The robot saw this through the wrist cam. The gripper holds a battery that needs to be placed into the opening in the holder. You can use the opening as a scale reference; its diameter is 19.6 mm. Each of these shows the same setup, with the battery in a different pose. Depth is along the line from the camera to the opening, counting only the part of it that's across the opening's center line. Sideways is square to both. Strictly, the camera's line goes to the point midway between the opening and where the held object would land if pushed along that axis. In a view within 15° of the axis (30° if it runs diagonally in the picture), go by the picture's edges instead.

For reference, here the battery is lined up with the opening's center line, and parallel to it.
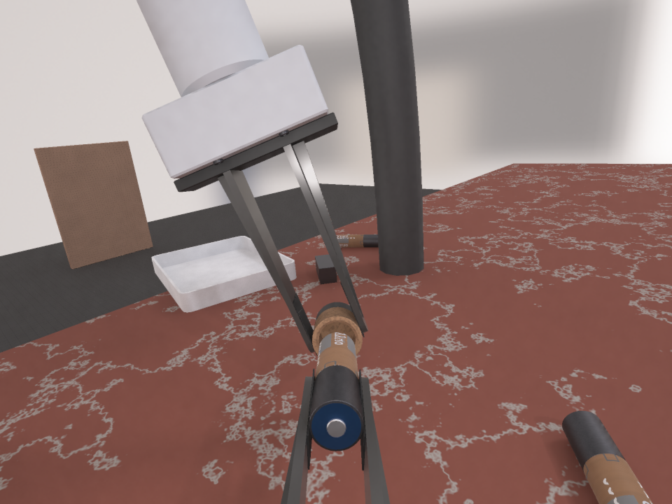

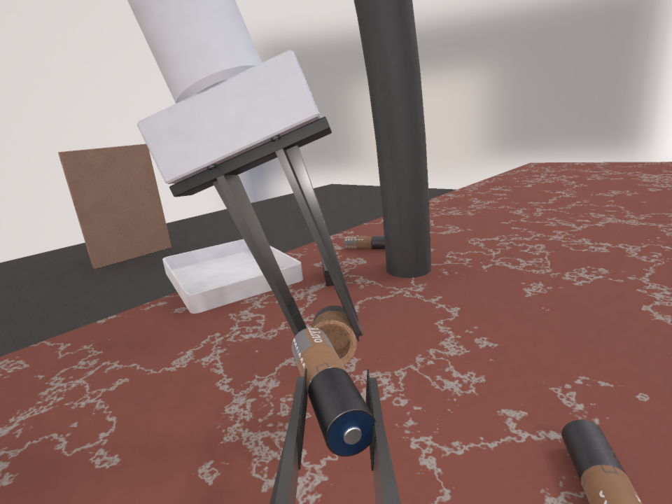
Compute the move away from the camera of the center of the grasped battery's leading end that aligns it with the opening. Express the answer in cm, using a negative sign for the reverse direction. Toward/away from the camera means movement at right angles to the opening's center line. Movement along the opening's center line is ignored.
0.31

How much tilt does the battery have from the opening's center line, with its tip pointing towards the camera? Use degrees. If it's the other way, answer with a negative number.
2

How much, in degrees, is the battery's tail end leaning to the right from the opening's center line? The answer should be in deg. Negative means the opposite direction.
20
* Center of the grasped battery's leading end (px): (309, 344)
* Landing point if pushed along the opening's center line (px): (312, 334)
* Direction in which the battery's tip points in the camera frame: [-0.28, -0.23, 0.93]

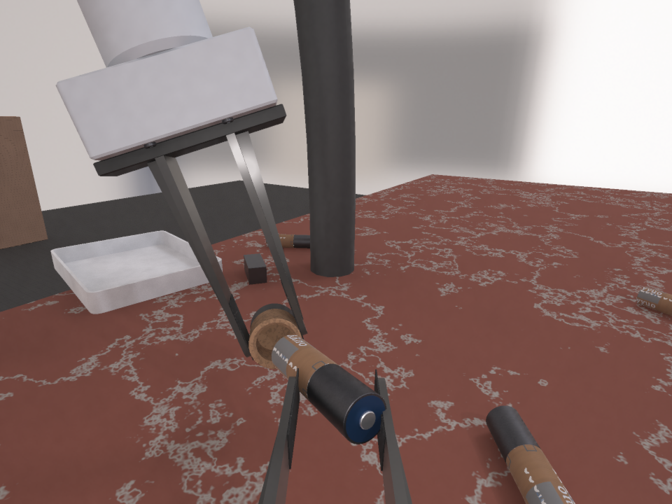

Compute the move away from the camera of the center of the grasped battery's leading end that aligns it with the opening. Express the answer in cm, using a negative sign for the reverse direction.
-0.22

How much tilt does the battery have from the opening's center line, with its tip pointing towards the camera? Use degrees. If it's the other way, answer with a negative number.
2

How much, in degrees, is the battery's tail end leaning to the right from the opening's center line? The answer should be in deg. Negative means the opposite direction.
20
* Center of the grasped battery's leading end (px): (288, 352)
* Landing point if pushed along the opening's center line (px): (287, 346)
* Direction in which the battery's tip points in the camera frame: [-0.51, -0.12, 0.85]

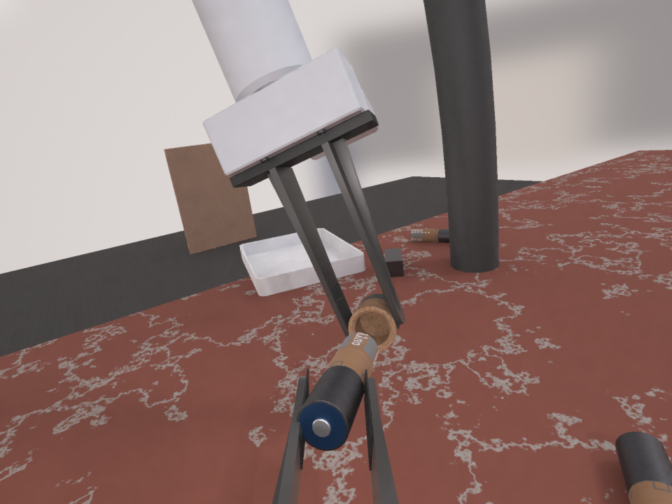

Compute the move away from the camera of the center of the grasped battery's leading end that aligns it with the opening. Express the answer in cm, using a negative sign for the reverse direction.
-0.26

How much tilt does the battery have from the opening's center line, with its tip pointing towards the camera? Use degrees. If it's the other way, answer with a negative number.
0

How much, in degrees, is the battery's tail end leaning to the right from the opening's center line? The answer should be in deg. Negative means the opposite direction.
0
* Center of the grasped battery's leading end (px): (360, 349)
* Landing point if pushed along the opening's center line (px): (368, 333)
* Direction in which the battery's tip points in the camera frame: [0.26, -0.14, 0.95]
